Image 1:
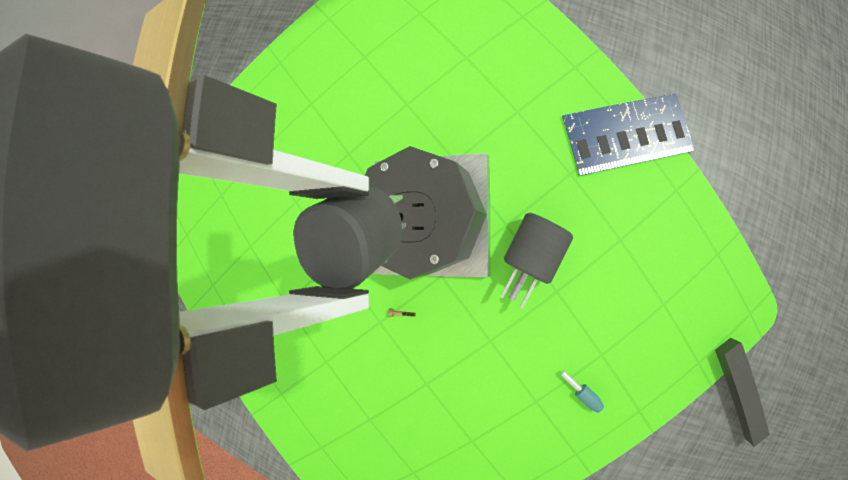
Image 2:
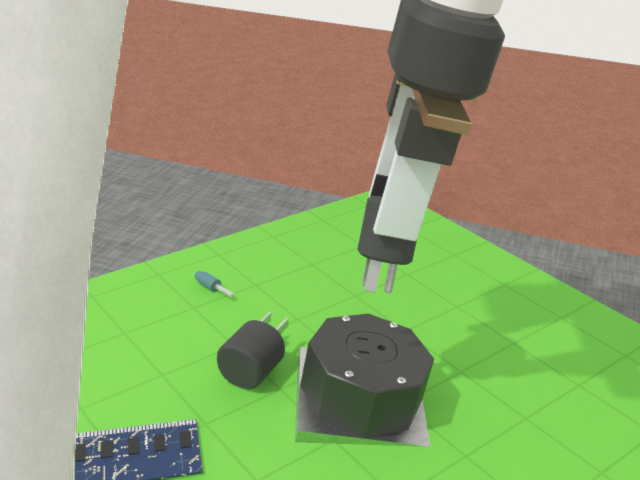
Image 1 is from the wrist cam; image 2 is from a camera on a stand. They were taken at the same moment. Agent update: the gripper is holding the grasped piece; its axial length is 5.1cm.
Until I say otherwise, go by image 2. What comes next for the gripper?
Tilt the grasped piece's tail end 20° towards the camera, pivoting on its tip. Move the grasped piece 4.5 mm right and 1.0 mm away from the camera. Then guide it straight in.
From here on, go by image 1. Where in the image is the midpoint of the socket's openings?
(409, 216)
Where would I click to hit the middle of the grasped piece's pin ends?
(387, 211)
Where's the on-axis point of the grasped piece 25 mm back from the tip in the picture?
(361, 227)
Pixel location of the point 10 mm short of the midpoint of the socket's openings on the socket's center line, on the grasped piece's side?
(402, 215)
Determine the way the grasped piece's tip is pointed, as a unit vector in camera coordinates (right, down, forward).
[0.35, -0.33, 0.88]
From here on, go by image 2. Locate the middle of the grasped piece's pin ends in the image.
(377, 290)
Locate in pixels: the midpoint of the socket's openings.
(371, 346)
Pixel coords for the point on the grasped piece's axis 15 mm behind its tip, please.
(382, 264)
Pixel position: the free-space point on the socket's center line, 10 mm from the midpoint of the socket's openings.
(375, 332)
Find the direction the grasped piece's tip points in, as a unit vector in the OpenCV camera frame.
[-0.19, 0.97, 0.16]
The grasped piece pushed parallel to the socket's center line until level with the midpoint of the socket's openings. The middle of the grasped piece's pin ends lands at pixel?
(364, 345)
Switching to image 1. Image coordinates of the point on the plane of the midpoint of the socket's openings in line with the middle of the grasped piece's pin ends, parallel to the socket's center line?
(417, 216)
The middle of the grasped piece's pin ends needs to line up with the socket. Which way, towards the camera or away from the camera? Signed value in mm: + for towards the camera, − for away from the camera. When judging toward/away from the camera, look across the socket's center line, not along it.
-4.5
